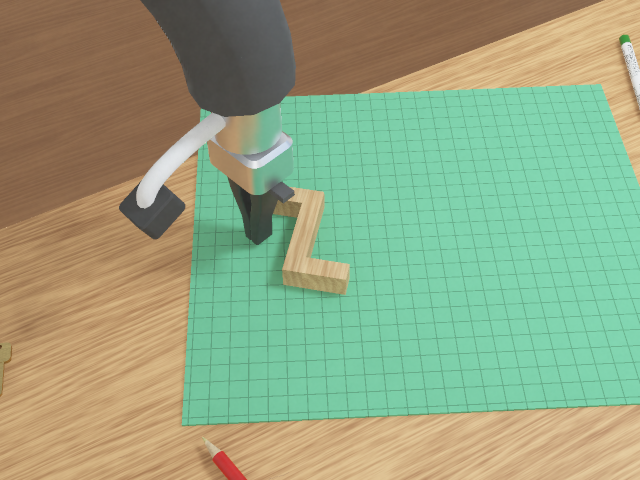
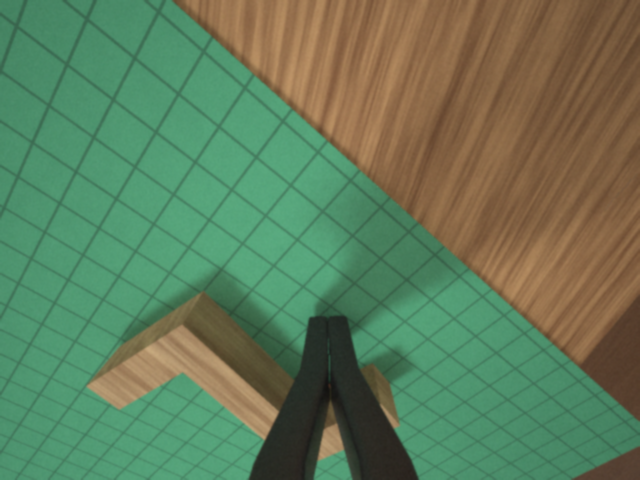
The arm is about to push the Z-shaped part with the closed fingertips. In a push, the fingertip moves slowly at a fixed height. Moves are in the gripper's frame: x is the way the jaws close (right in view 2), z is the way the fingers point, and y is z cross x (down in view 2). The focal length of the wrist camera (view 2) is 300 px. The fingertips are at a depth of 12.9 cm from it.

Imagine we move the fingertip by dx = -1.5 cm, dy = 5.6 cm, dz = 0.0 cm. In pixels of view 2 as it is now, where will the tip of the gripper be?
[301, 421]

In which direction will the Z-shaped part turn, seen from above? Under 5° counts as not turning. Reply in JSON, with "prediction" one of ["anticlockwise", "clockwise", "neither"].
{"prediction": "clockwise"}

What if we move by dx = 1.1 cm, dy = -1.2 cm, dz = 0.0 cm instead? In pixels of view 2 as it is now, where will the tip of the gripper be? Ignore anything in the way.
[355, 311]
